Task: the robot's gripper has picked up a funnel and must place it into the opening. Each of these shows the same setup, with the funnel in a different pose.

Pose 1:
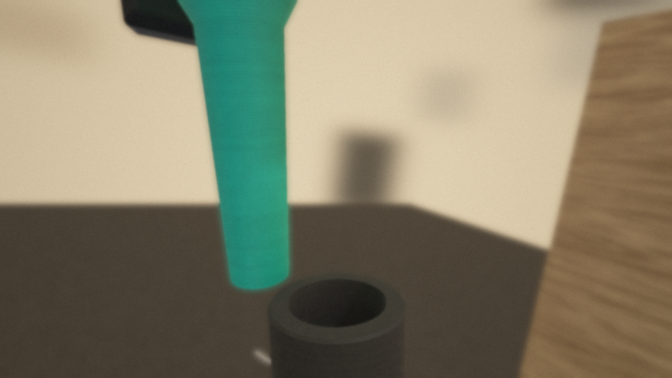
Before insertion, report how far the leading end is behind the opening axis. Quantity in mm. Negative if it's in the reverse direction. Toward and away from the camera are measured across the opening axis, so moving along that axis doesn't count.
+9.3

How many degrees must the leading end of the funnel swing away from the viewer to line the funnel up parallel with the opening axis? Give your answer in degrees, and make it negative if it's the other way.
-6

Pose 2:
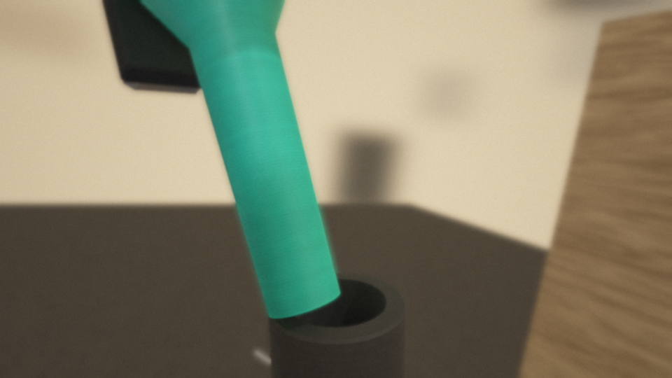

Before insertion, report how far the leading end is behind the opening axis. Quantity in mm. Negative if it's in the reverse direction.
-5.3

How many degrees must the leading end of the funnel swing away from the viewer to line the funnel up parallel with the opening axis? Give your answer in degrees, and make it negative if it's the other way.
+14

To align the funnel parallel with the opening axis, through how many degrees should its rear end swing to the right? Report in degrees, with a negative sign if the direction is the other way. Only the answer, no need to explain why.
+14

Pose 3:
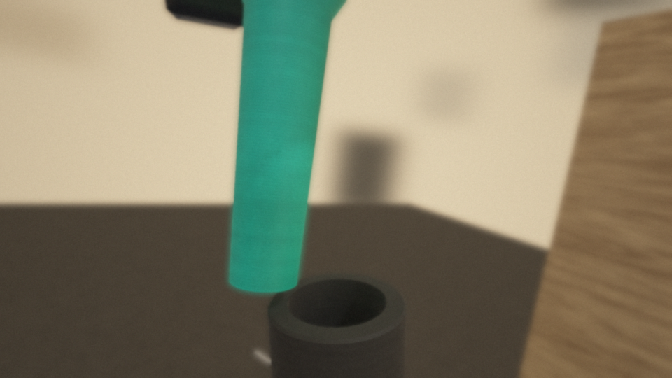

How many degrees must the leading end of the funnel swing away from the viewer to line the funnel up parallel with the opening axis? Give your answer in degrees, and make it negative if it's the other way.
+5

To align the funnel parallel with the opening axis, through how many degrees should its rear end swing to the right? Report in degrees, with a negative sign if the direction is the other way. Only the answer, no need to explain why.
-8

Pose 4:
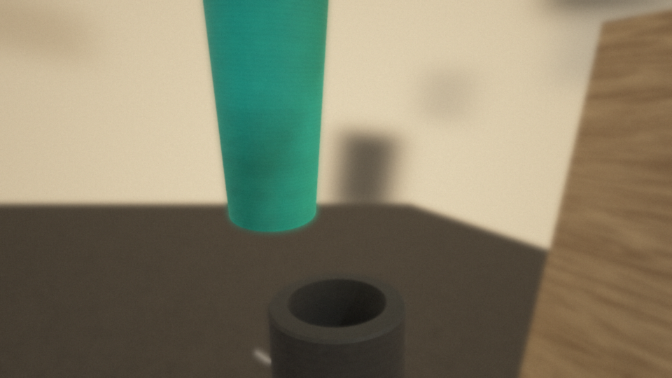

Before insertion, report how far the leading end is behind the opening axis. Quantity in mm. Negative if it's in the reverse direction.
-9.3

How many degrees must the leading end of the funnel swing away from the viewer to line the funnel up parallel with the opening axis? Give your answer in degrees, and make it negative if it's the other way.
-14

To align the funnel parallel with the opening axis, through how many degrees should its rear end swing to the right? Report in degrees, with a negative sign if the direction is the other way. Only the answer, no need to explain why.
-3

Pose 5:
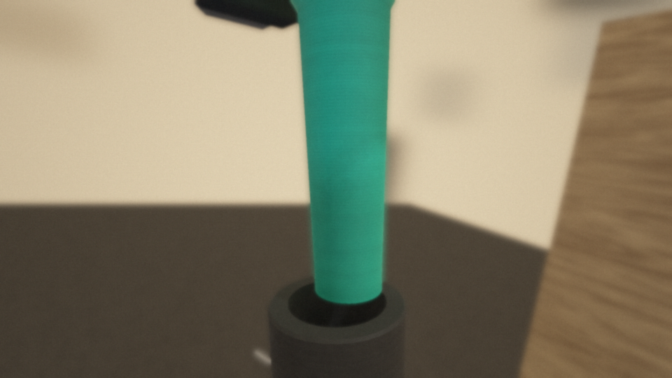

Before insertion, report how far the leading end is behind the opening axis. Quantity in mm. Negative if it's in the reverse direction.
-0.3

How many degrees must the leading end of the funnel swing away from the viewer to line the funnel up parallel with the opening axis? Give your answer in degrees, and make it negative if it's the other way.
0

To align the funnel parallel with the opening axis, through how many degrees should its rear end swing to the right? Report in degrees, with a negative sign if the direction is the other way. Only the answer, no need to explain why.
0

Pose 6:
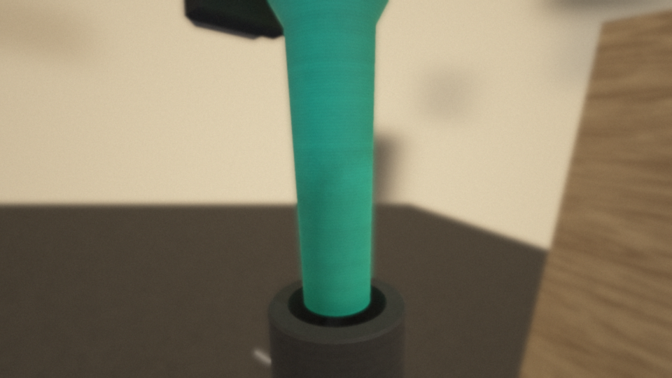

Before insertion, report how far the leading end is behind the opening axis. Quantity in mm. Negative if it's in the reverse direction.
0.0

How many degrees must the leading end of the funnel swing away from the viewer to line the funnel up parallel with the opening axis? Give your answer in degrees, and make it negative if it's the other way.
0

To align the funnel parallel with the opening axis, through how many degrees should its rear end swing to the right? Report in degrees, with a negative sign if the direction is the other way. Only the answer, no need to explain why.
0

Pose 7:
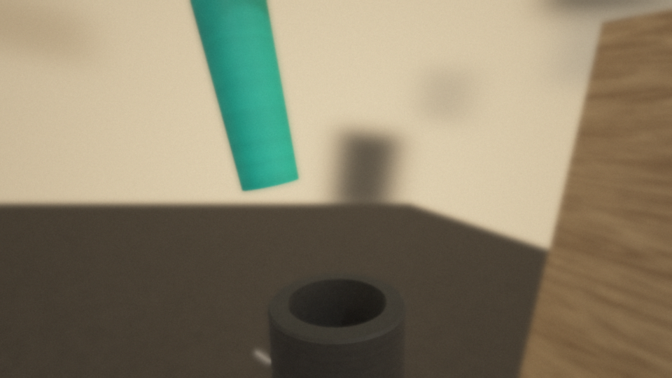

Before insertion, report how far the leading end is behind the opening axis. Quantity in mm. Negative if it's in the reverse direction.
+10.8

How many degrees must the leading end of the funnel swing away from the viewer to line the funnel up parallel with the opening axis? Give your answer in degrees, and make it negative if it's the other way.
+2

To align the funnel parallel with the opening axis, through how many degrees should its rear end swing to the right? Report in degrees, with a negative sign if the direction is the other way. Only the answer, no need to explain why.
+10
